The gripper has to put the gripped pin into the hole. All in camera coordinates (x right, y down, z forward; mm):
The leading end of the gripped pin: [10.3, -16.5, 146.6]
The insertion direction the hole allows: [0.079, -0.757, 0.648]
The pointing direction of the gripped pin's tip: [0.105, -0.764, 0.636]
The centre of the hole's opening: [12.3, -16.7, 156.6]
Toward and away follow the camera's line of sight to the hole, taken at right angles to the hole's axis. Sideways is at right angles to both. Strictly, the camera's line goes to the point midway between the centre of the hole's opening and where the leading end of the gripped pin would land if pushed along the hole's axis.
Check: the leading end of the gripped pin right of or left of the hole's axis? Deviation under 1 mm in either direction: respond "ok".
Left

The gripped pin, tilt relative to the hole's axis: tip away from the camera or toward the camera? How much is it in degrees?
Toward, 1 degree

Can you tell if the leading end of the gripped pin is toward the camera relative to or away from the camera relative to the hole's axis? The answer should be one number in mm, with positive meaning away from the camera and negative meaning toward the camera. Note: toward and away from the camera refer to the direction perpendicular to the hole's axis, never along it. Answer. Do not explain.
-7.5

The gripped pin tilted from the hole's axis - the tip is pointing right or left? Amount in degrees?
Right, 1 degree
